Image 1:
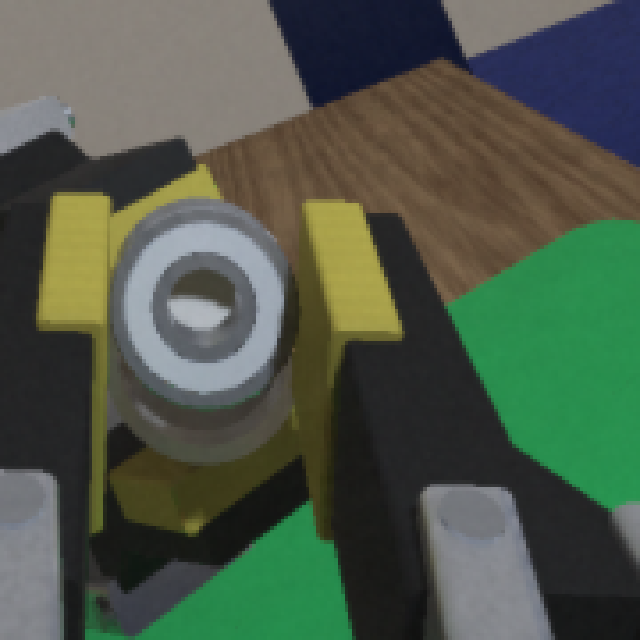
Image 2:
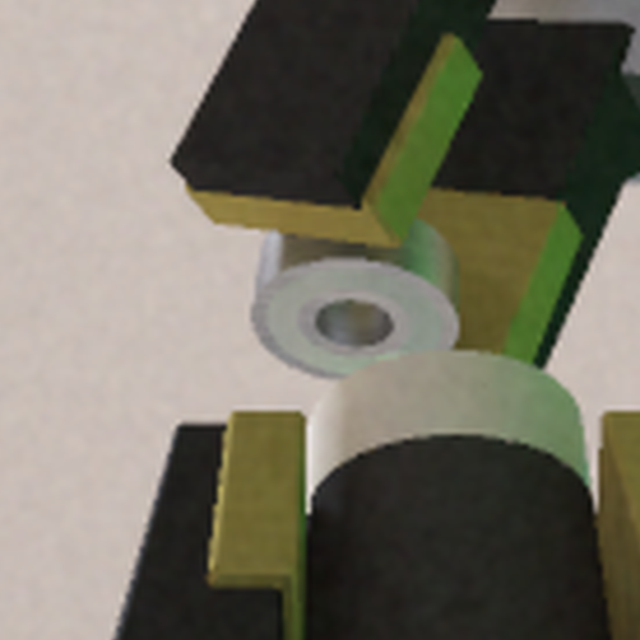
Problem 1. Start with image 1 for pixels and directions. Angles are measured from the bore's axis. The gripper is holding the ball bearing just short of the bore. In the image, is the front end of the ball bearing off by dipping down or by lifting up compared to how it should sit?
up

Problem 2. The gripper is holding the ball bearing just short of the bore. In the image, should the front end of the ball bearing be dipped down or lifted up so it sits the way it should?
down

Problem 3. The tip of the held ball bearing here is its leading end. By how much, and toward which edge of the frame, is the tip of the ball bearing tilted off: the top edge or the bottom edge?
4° toward the top edge

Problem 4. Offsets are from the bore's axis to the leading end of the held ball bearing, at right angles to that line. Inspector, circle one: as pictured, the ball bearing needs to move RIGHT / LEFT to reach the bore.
Right

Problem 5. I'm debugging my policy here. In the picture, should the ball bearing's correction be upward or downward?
Downward

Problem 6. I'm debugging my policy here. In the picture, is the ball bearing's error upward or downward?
Upward

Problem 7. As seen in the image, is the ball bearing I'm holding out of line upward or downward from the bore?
upward
